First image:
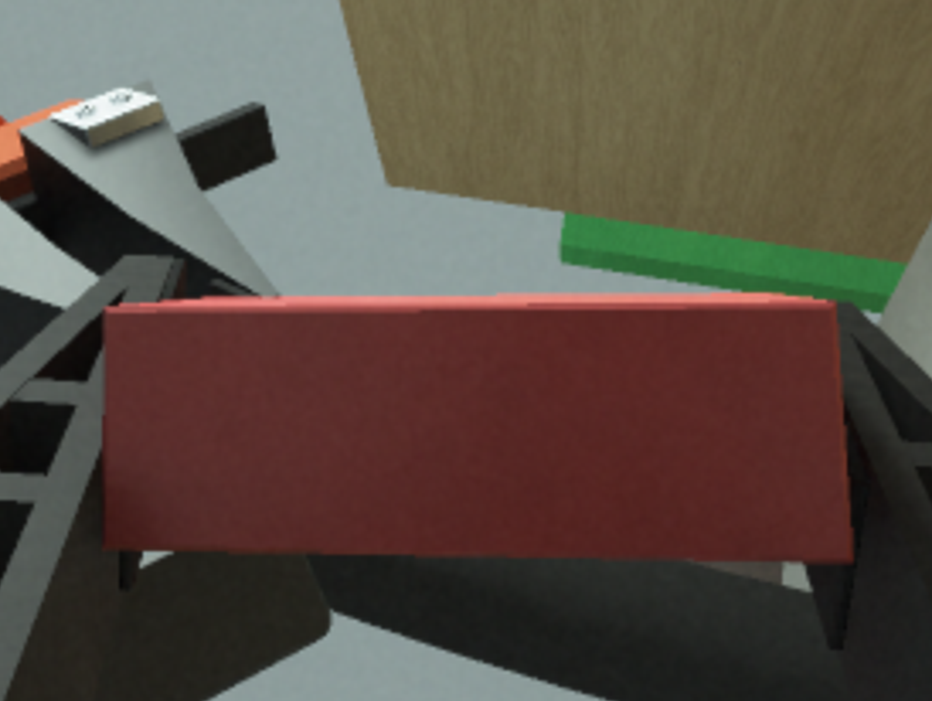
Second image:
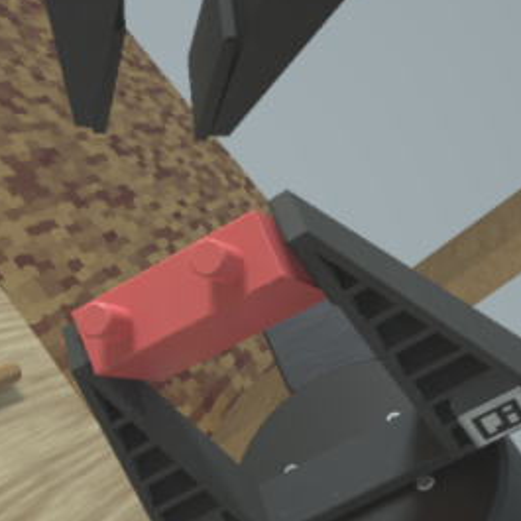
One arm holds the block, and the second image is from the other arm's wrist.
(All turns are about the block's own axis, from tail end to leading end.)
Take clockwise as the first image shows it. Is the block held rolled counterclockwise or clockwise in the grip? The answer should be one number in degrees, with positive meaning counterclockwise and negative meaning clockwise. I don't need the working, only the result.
4
